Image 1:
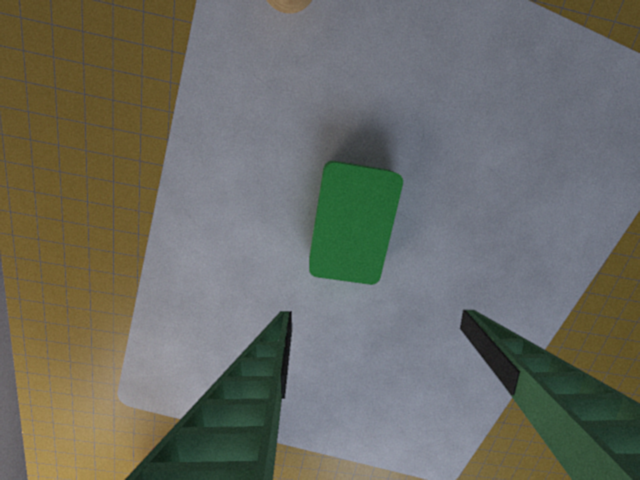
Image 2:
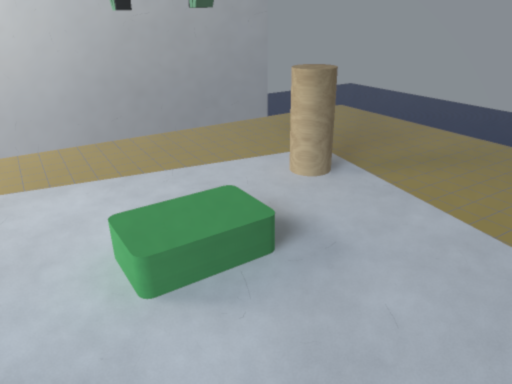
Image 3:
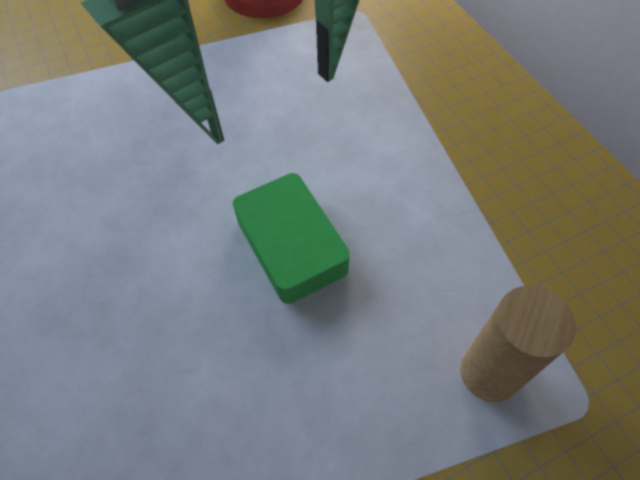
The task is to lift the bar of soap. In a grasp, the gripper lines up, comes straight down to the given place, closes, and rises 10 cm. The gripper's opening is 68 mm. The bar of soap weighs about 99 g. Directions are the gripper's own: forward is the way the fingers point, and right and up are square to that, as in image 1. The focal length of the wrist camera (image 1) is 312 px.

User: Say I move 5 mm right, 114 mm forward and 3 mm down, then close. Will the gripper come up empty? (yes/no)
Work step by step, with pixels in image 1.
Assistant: Open fingertips: (309, 239) and (399, 239)
Their height above the table: 22 mm
Way in: clear.
The fingers overlap it by 3 mm from their tips.
Width at the pads: 57 mm
Once gripped, the pads press on it about 10° from head-on.
Weight: about 99 g
Center of mass: (352, 223), 10 mm horizontally from the middle of where it's gripped
The pads can hold that.
Answer: no

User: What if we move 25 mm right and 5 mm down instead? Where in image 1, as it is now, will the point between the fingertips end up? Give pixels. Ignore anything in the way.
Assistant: (437, 330)

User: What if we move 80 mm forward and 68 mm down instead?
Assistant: (349, 341)

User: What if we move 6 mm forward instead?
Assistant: (374, 312)

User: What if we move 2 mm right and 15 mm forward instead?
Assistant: (375, 301)

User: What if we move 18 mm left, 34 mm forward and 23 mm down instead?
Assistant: (328, 322)

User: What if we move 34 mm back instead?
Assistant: (399, 382)

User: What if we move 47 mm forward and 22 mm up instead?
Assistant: (361, 233)

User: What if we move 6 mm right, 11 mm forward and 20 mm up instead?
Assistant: (388, 263)
